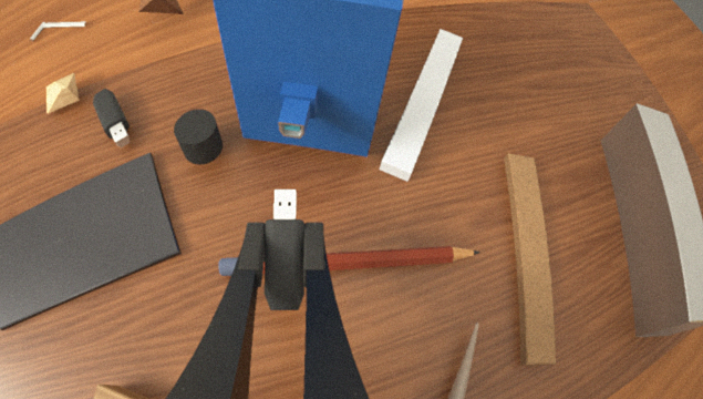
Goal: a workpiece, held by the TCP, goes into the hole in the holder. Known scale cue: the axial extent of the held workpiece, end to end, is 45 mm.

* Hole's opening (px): (291, 130)
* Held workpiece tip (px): (285, 191)
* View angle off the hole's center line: 55 degrees
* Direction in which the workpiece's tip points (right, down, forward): [0.00, -0.99, 0.14]
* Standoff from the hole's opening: 27 mm
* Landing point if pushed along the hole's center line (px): (299, 135)
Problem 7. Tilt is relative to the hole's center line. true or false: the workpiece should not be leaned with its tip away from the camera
false
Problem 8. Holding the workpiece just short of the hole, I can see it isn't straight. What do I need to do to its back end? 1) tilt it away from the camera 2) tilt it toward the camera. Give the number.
2
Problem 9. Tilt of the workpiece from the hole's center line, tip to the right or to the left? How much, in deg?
12 degrees left
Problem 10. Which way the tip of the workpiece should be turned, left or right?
It should be turned to the right.
